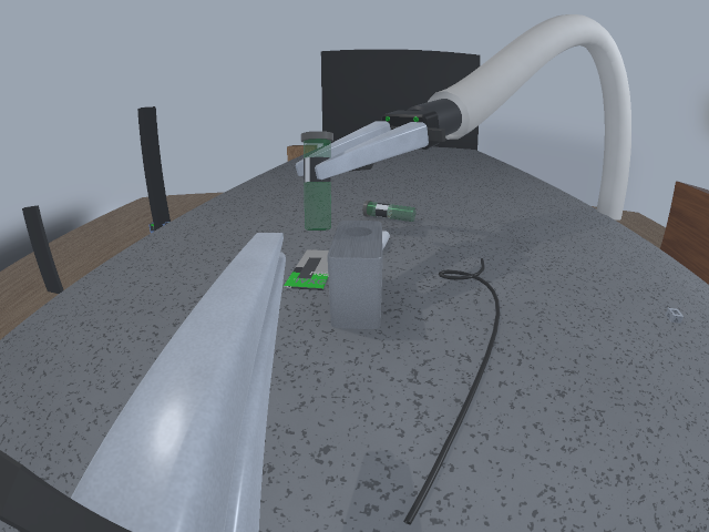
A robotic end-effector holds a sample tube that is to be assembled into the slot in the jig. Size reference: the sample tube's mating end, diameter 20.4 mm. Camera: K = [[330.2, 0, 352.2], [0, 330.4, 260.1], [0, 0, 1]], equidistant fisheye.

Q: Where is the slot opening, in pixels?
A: (358, 231)
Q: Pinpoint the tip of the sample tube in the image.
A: (318, 229)
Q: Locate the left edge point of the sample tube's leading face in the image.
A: (306, 229)
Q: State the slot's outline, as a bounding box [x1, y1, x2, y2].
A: [344, 227, 372, 236]
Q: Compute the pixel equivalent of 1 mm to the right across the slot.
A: 1.3
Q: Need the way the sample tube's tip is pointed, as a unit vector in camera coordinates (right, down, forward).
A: [0.01, 0.98, 0.19]
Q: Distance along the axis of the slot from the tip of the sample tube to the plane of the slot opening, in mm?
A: 4 mm
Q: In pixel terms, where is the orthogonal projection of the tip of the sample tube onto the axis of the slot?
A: (358, 226)
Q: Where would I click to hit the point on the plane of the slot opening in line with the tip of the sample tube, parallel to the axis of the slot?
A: (318, 234)
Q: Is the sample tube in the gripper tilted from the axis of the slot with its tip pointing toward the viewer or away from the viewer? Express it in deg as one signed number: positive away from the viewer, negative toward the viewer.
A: -13
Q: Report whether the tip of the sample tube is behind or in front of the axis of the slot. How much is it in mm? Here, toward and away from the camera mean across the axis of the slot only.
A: Unclear from this view: somewhere between 10 mm in front and 1 mm behind. I'd look again from closer, or from another side.
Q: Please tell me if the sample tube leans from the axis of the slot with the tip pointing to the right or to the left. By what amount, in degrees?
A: left, 1°
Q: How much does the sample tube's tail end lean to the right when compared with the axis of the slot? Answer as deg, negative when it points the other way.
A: +1
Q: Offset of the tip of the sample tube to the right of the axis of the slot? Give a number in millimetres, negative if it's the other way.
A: -31
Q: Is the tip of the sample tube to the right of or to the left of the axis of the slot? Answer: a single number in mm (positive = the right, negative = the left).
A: -31
